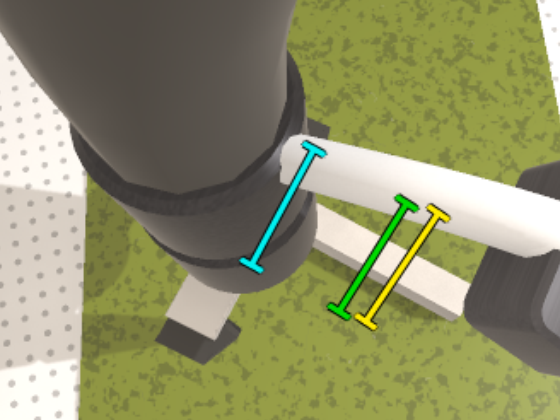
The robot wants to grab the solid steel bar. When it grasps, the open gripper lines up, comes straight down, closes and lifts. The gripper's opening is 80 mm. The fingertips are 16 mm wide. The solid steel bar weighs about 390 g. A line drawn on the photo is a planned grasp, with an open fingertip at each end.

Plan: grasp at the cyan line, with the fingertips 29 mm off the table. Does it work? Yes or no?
No
